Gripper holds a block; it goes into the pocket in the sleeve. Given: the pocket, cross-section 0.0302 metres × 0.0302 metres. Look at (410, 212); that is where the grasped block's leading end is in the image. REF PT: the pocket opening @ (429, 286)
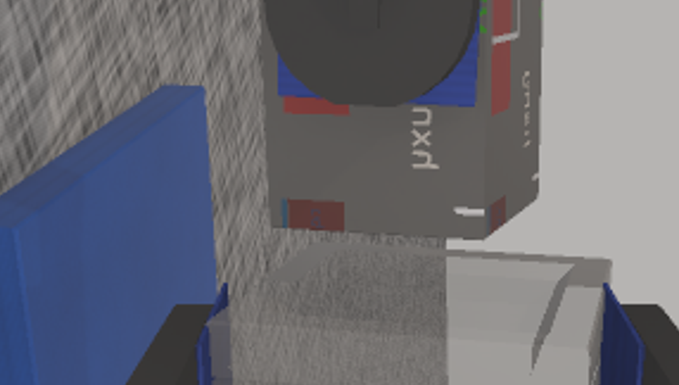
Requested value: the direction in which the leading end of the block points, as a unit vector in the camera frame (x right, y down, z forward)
[0.02, 0.95, 0.31]

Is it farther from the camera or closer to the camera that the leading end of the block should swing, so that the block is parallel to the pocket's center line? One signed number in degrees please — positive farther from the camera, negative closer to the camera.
0

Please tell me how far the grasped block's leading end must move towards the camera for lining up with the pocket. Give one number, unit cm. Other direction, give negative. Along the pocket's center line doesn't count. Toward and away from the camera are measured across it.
-0.14

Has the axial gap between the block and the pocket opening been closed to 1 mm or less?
no

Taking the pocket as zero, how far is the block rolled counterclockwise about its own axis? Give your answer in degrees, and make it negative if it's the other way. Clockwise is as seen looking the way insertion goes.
-7

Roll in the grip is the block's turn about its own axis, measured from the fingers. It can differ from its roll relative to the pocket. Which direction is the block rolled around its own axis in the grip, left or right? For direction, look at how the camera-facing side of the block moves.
left

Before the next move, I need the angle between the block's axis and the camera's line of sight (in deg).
79

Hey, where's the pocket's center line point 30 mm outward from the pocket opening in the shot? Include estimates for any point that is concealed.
(434, 45)

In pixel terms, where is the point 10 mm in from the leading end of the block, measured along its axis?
(409, 131)

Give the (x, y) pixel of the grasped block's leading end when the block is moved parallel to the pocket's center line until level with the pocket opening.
(409, 289)

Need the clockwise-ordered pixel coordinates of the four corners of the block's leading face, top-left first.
(269, 227), (351, 189), (538, 198), (483, 241)

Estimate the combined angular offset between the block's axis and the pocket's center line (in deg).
1
